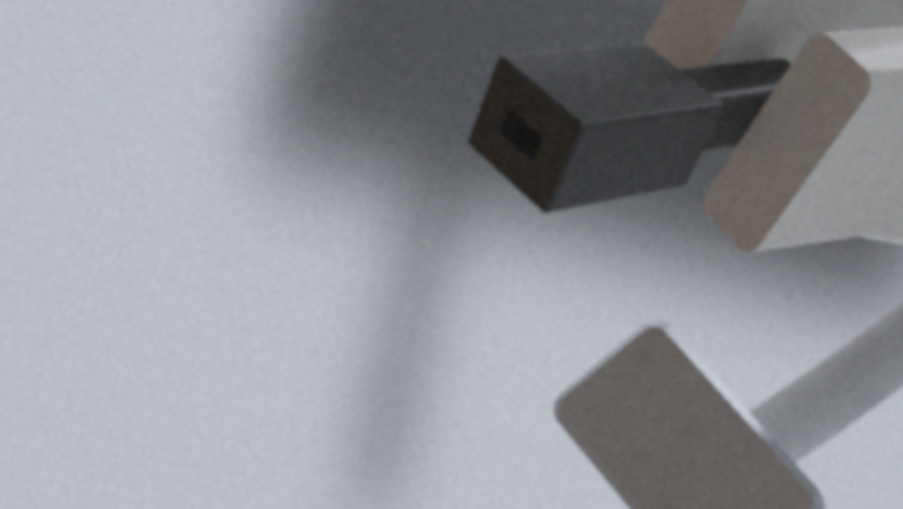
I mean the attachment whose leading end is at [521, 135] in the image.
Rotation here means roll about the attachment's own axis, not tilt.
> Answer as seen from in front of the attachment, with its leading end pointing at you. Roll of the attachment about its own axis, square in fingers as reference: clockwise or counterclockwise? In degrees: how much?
6° counterclockwise

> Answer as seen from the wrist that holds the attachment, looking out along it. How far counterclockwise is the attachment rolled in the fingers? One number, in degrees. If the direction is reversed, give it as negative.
-6

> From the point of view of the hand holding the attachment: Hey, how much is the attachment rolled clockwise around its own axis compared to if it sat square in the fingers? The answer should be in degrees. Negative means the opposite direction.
+6

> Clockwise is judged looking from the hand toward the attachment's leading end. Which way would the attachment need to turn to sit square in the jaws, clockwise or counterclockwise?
Counterclockwise
